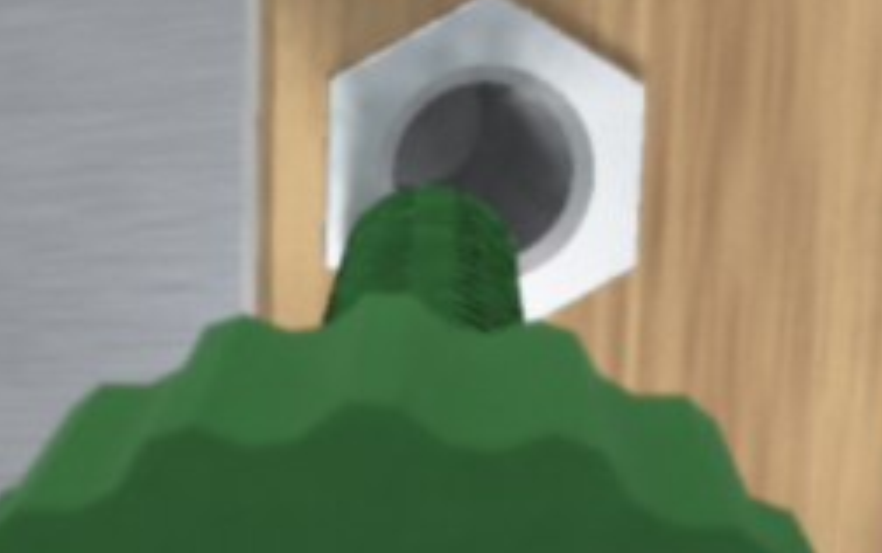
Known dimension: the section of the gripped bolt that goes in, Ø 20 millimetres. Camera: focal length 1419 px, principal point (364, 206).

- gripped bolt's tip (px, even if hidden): (428, 268)
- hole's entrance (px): (487, 175)
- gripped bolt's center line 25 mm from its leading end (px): (422, 345)
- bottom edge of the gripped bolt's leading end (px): (428, 345)
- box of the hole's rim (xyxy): [395, 83, 577, 265]
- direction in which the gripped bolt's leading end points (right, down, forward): [0.07, -0.24, 0.97]
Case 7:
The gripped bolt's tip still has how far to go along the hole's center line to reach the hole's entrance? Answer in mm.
Hard to tell when looking along the axis: probably 0 to 11 mm. A look from the side would help.
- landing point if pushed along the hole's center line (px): (426, 265)
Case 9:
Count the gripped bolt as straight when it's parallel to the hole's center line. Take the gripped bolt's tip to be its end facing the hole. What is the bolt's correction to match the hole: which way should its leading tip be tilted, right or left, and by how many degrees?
Left, 10 degrees
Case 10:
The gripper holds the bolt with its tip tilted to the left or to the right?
The tip is tilted to the right.
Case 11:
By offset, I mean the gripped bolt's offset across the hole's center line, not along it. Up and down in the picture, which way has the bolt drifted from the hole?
Down
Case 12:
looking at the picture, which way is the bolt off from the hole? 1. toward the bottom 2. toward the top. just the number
1
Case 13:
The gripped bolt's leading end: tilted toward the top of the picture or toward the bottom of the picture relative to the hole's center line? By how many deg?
4° up
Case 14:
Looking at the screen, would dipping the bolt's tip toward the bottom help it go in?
Yes
